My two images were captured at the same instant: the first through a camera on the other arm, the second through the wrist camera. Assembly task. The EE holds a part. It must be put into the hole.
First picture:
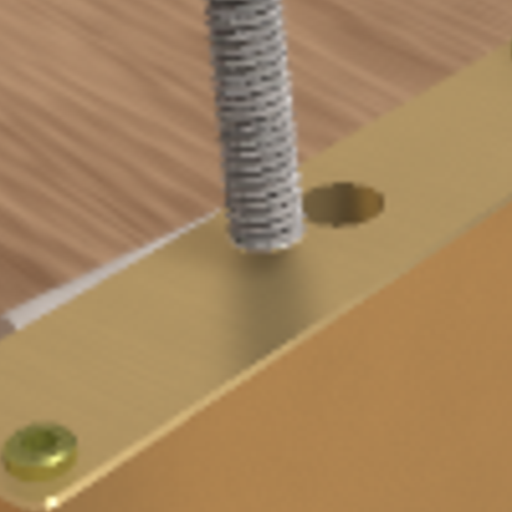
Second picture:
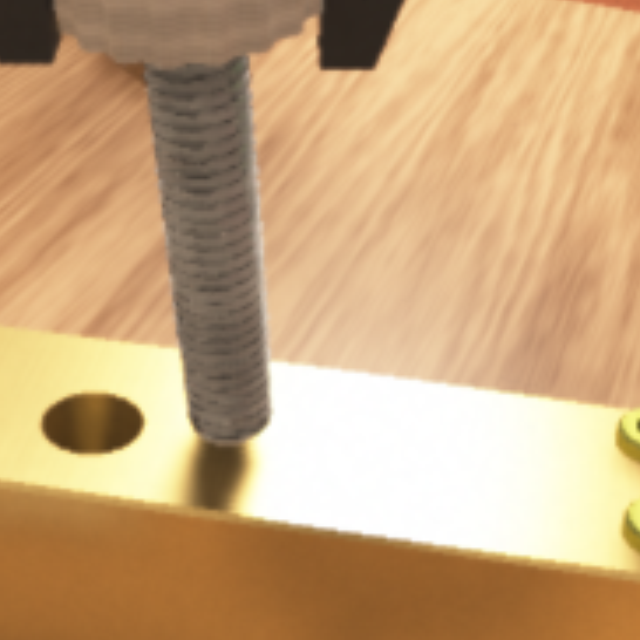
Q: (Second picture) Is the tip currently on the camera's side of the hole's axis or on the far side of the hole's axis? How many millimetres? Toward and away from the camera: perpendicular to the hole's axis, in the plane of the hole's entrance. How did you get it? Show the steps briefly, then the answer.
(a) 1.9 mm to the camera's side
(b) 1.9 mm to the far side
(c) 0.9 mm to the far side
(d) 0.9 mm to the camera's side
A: The second picture: tip at [230, 416], hole at [93, 422]
The first picture: tip at [267, 238], hole at [340, 204]
Let g be the gap along the axis, d the offset away from the second picture's camera, and s the offset to the right in the second picture
s ≈ 12.5 mm
In the second picture it looks 0.1 mm out along the axis: 0.79 g + 0.61 d - 0.04 s = 0.1
In the first picture it looks -3.0 mm out along the axis: 0.87 g - 0.23 d - 0.43 s = -3.0
Solving: g = 2.2 mm, d = -1.9 mm
Final answer: a
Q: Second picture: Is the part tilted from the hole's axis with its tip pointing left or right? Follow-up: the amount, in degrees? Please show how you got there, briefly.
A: Tip at [230, 416]
30 mm back along its center line: [203, 131]
If it were straight, that would be at [244, 109]
The difference has a component of 42.2 px left
At about 13.06 px/mm, that's 42.2 / 13.06 = 3.2 mm
Its upper end leans asin(3.2 / 30) = 6° that way, so its tip points right
Final answer: 6° right
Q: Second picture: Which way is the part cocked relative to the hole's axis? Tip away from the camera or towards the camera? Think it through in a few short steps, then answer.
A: Tip at [230, 416]
30 mm back along its center line: [203, 131]
If it were straight, that would be at [244, 109]
The difference has a component of 18.2 px towards the camera
At about 5.71 px/mm, that's 18.2 / 5.71 = 3.2 mm
Its upper end leans asin(3.2 / 30) = 6° that way, so its tip points away from the camera
Final answer: Away
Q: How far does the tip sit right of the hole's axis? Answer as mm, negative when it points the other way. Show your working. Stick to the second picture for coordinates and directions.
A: Tip at [230, 416], hole at [93, 422]
Gap along the axis ≈ 2.1 mm
Pushed straight in, it lands at [230, 435]
Its miss has a component of 137.0 px right
Scale that way ≈ 11.0 px/mm
Offset = 137.0 / 11.0 = 12.5 mm
Final answer: 12.5
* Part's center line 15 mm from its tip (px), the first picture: [252, 99]
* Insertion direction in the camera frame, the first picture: [0.04, 0.92, 0.39]
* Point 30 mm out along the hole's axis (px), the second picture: [84, 121]
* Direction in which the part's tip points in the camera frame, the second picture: [0.05, 0.74, 0.67]
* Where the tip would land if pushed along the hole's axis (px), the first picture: [268, 256]
